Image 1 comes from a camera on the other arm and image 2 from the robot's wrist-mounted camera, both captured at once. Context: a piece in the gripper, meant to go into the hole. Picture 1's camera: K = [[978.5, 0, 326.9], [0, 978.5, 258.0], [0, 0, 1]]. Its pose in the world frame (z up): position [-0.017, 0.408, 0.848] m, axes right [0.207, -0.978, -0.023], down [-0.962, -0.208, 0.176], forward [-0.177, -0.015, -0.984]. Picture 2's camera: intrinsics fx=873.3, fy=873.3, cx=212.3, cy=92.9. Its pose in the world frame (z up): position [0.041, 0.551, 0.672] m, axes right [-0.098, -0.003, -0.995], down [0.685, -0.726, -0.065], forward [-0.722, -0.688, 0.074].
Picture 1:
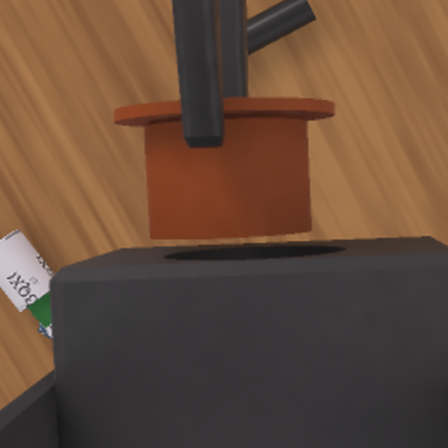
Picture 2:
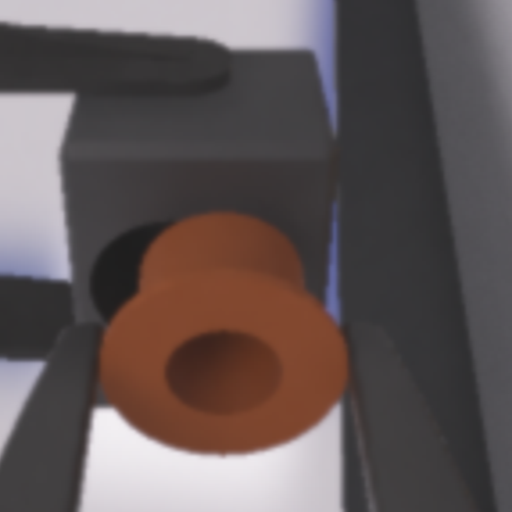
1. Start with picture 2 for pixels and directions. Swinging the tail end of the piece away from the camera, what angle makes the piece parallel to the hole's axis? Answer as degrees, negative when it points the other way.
0

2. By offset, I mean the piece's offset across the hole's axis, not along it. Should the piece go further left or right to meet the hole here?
left

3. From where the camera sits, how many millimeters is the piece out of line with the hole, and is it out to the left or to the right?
9 mm, to the right

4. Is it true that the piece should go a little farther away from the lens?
Yes
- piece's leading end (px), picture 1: (231, 234)
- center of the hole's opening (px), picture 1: (255, 252)
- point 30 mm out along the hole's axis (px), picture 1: (247, 69)
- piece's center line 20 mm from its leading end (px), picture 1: (225, 118)
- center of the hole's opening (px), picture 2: (173, 288)
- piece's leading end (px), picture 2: (221, 278)
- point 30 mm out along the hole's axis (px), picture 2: (165, 424)
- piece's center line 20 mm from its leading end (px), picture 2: (223, 364)
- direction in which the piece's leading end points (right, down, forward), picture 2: [-0.01, -0.48, 0.87]
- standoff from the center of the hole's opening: 3 mm
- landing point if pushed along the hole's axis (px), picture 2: (221, 267)
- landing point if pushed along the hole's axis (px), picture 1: (232, 249)

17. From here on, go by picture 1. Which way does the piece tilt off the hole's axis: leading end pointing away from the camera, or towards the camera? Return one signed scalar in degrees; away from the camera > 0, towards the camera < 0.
0
